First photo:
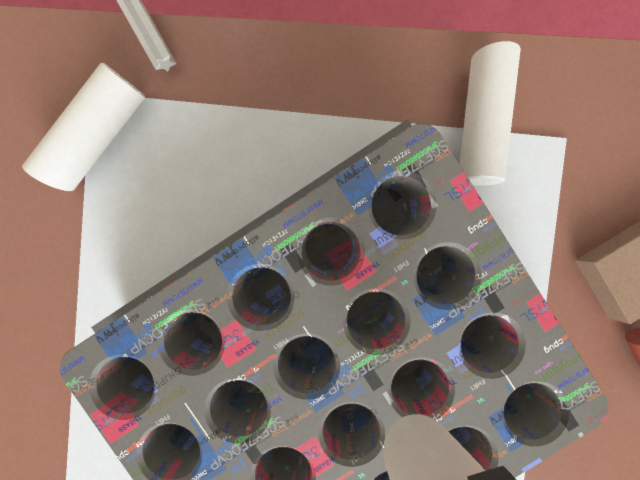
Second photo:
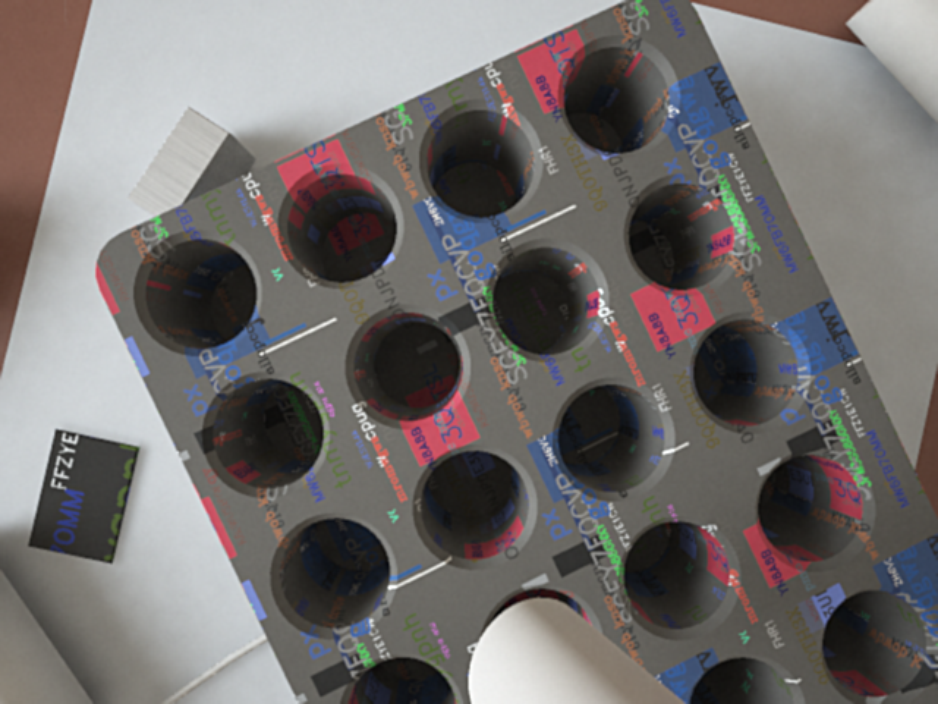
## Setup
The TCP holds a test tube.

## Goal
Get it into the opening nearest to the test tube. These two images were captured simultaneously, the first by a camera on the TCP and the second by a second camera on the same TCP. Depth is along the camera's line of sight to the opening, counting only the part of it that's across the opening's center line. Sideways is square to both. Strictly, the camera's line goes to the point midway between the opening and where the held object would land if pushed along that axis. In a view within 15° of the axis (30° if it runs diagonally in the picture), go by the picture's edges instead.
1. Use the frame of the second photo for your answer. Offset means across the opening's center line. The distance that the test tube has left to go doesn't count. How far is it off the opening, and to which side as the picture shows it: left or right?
3.4 mm to the left
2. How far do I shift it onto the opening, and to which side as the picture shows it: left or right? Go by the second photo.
3.4 mm to the right
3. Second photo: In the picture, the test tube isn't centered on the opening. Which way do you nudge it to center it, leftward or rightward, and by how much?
Rightward, 3.4 mm
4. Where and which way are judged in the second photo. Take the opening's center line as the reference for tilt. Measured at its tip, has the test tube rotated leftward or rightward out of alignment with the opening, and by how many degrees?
Leftward, 17.5°
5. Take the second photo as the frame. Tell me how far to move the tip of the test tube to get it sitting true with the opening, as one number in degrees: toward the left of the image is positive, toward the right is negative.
-17.5°
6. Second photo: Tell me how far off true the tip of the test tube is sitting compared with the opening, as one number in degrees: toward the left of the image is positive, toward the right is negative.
17.5°
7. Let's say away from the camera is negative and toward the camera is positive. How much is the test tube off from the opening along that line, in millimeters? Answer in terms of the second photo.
+12.4 mm
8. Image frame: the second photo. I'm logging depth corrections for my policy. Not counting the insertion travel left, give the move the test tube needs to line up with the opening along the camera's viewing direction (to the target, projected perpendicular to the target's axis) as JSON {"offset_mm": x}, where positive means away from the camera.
{"offset_mm": 12.4}
